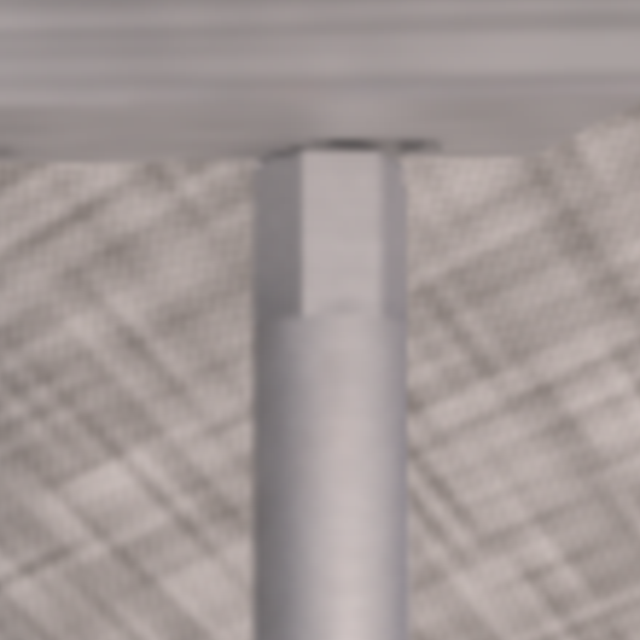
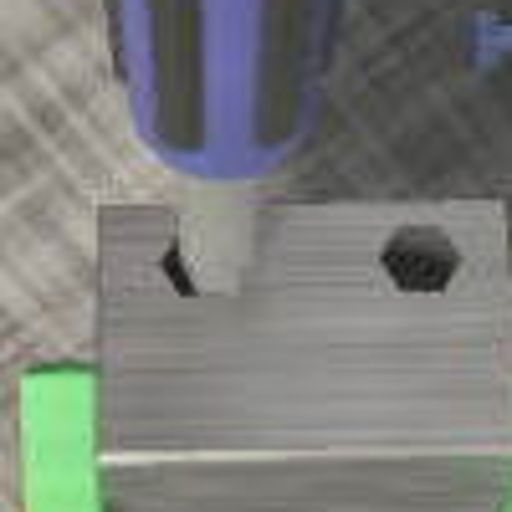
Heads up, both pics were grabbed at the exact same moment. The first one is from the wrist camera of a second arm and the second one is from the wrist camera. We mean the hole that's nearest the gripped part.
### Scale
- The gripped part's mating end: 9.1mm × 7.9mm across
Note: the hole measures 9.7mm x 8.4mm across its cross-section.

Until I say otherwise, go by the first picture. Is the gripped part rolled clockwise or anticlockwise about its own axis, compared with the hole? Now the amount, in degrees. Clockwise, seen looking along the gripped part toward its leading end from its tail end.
5° clockwise

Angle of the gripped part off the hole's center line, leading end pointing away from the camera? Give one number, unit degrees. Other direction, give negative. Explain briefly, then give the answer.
If it were straight, the gripped part would be seen about 85° from end-on
It's seen about 77° from end-on
Its tail end leans 85 - 77 = 8° nearer to the camera, so its leading end points further from the camera
Final answer: +8

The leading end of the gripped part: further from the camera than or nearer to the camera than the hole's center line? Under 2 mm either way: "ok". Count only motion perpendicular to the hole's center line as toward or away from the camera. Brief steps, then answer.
The first picture: leading end at [330, 157], hole at [366, 147]
The second picture: leading end at [220, 263], hole at [201, 263]
Let g be the gap along the axis, d the offset away from the first picture's camera, and s the offset to the right in the first picture
s ≈ -2.1 mm
In the first picture it looks 0.6 mm out along the axis: 1.0 g + 0.1 d = 0.6
In the second picture it looks -0.2 mm out along the axis: 0.44 g + 0.9 d - 0.05 s = -0.2
Solving: g = 0.7 mm, d = -0.7 mm
Final answer: ok
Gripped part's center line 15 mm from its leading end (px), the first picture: [330, 410]
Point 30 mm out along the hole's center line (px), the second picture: [194, 129]
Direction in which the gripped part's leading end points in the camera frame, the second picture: [0.01, 0.26, 0.96]
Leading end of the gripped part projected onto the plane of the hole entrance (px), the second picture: [220, 265]
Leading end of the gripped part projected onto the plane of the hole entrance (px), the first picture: [330, 146]
